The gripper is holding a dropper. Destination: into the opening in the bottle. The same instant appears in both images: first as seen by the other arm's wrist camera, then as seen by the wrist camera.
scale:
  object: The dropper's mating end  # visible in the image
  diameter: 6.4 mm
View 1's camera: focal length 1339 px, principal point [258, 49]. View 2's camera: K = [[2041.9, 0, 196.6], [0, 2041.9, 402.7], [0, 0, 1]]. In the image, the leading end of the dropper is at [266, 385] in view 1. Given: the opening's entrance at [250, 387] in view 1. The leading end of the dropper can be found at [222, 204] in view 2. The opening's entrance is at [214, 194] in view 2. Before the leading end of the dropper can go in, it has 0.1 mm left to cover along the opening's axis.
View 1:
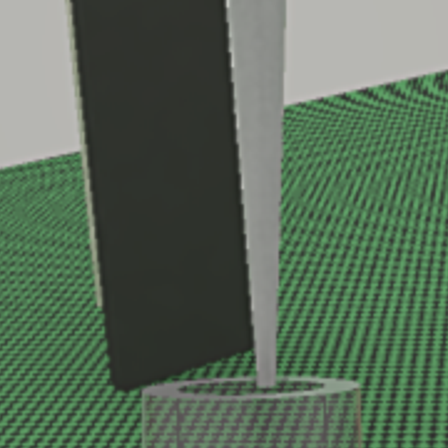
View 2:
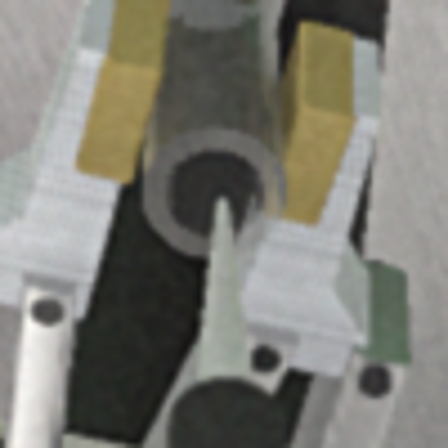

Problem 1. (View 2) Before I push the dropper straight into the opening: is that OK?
Yes. It's lined up and straight, so guide it straight in.
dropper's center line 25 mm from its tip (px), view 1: [258, 57]
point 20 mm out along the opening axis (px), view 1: [244, 124]
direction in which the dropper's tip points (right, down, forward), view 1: [0.03, 0.99, -0.15]
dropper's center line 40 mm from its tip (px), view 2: [225, 394]
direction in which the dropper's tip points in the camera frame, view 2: [0.00, -0.55, 0.84]
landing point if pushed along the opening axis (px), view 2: [222, 204]
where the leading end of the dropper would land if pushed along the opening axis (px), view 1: [266, 388]
